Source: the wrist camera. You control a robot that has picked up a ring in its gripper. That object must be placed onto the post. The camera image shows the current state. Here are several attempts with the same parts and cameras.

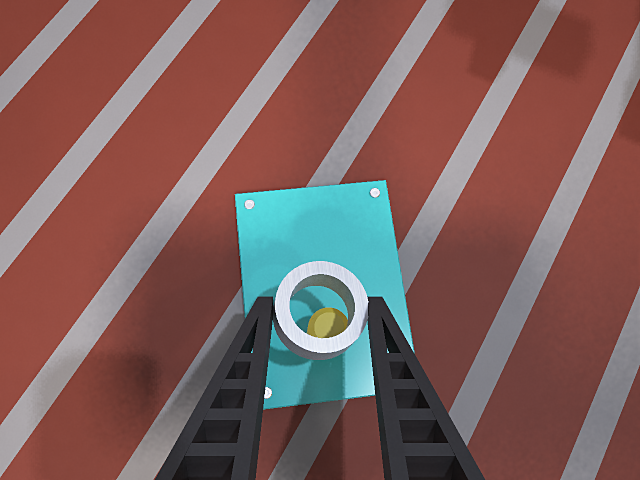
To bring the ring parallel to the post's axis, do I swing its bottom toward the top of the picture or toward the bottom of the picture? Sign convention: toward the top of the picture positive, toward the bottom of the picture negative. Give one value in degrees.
6
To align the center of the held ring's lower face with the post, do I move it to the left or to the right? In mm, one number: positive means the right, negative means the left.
4.4
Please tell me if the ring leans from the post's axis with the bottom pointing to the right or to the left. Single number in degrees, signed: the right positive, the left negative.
-5
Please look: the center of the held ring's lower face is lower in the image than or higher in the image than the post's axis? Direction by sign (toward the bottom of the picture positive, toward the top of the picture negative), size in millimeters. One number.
-2.5
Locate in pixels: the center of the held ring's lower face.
(317, 315)
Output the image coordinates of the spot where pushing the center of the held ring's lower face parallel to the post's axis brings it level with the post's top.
(316, 319)

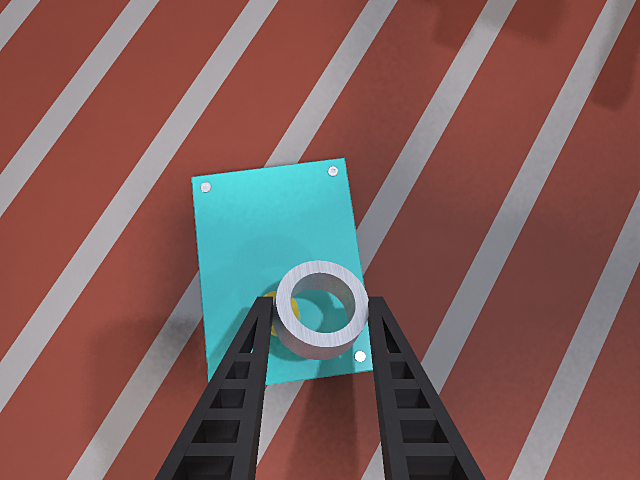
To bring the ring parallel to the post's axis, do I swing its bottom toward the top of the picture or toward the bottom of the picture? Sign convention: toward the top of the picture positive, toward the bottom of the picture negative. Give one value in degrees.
18
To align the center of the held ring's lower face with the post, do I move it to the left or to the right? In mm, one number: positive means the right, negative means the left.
-13.1
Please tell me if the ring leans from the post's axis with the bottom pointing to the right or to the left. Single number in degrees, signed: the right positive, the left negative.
-11
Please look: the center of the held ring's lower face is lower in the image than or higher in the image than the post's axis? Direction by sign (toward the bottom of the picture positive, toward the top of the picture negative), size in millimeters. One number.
2.8
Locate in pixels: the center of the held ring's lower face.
(316, 317)
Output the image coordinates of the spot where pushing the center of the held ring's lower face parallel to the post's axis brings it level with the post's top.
(316, 319)

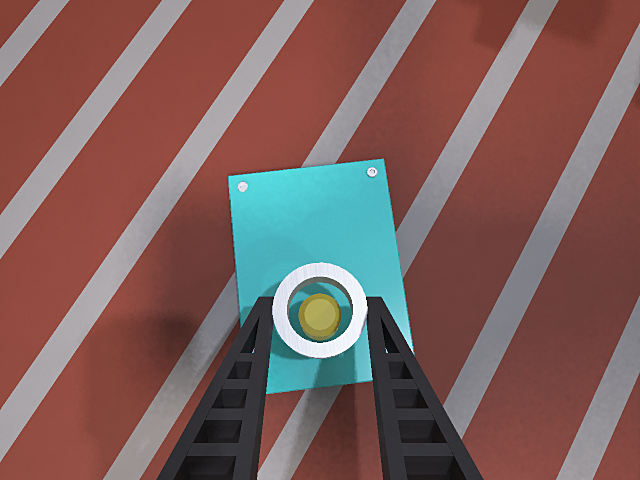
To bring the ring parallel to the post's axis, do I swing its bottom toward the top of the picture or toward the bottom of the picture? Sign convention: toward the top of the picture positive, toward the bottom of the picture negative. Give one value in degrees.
0
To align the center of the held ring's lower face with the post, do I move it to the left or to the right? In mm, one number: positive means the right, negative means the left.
0.0
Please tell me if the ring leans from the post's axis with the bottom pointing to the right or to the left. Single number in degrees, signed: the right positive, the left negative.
0
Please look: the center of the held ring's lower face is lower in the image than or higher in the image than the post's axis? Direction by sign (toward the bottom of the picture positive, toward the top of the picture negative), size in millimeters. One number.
0.0
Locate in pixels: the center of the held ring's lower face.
(320, 313)
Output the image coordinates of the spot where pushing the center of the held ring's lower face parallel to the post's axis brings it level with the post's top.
(320, 314)

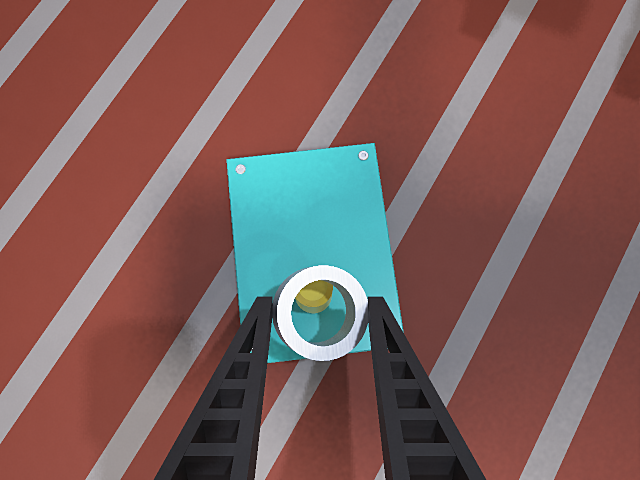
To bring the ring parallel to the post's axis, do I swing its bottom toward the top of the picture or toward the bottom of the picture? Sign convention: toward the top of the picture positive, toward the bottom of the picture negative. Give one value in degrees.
-9
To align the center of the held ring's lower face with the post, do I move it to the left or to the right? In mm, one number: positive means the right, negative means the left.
-1.2
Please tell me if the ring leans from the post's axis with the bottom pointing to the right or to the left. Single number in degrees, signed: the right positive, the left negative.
-13
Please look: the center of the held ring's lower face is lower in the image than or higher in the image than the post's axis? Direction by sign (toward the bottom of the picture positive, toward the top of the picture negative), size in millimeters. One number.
9.9
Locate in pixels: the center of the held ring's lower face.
(315, 311)
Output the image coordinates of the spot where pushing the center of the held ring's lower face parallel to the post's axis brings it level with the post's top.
(316, 315)

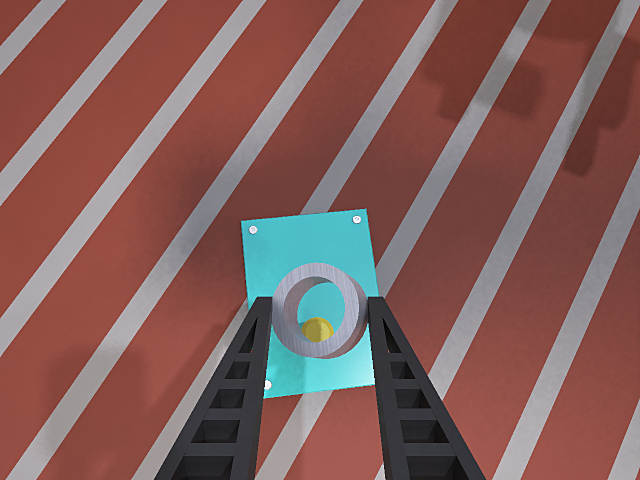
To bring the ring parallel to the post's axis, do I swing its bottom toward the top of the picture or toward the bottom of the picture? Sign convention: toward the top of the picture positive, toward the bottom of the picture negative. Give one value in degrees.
-1
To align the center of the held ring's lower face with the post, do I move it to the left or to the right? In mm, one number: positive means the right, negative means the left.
0.0
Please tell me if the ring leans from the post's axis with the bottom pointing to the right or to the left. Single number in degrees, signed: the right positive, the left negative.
23
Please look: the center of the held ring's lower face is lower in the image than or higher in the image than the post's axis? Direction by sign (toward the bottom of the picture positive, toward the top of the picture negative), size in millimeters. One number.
0.2
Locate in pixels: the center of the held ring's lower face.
(326, 313)
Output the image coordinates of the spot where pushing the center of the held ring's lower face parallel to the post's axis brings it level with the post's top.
(317, 333)
